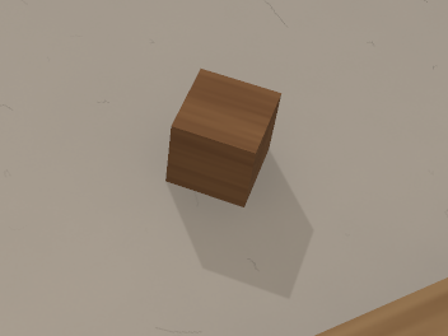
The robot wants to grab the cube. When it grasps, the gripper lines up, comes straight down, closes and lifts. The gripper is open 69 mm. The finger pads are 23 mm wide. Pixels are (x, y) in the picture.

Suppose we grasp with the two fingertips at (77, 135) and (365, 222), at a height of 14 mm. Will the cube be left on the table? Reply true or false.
false
